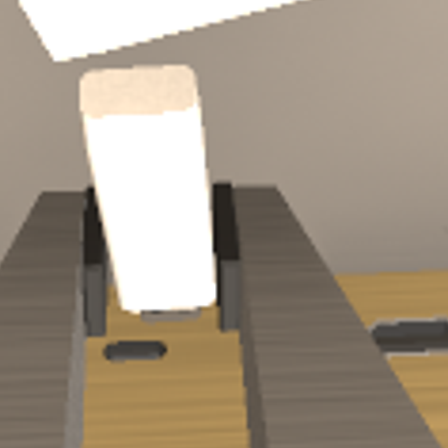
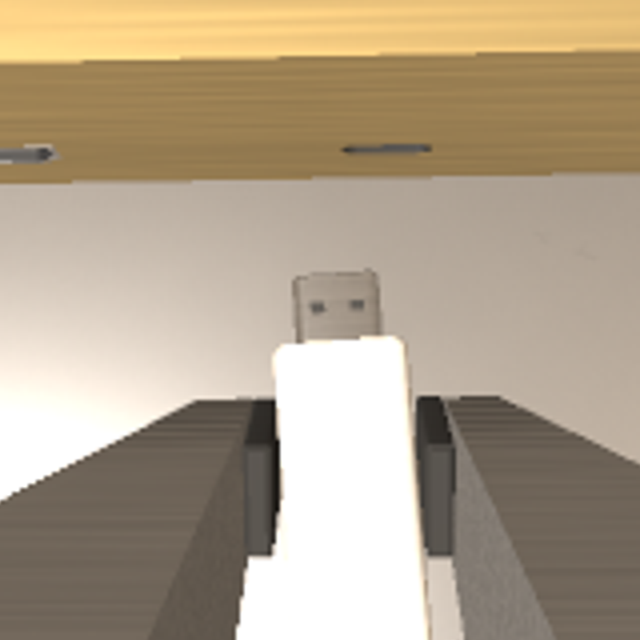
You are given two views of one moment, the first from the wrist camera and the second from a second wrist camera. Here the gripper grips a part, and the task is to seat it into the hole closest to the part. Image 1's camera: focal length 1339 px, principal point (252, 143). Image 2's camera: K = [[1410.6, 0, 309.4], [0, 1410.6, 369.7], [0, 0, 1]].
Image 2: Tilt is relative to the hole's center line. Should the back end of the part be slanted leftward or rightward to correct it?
It should be slanted leftward.
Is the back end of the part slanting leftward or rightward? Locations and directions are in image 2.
It slants rightward.
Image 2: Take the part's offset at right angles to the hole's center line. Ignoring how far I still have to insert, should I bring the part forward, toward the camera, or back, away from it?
I should bring it back.
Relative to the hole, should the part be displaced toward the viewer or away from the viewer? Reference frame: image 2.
Away from the viewer
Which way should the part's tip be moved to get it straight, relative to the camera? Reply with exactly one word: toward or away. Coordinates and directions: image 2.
toward
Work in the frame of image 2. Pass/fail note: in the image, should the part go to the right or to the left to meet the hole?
To the right
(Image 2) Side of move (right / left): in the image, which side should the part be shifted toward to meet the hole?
Right
